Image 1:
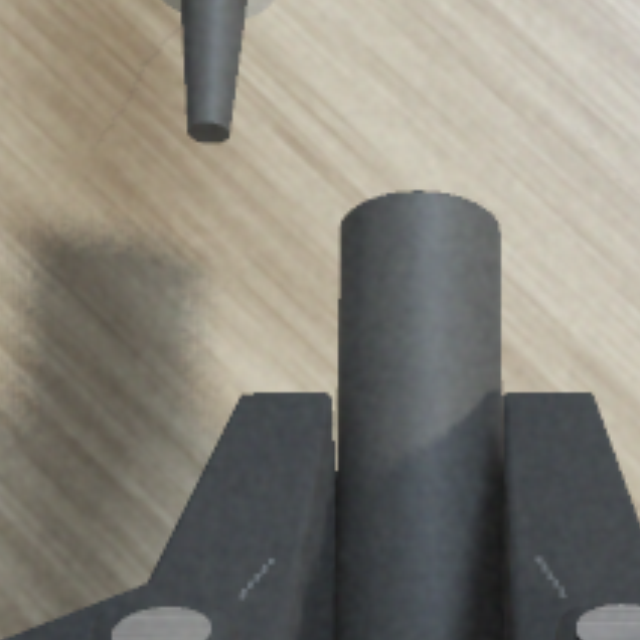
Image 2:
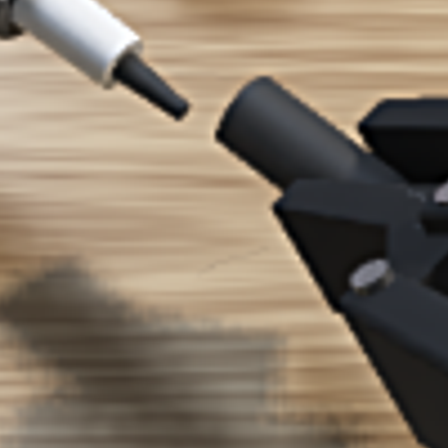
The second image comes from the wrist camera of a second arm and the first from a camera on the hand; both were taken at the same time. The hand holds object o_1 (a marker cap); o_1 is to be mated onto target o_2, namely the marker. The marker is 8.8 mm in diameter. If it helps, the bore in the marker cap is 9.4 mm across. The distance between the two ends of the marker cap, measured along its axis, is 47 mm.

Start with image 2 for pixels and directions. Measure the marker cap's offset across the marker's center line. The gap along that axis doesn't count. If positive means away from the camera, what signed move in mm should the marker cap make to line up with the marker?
-17.3 mm

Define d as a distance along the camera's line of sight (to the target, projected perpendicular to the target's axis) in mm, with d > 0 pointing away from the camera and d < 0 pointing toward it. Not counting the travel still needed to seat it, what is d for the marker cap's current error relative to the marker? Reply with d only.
17.3

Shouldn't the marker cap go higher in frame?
No

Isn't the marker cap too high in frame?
Yes

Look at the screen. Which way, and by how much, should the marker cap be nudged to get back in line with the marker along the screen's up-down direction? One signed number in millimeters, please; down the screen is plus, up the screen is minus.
+5.1 mm
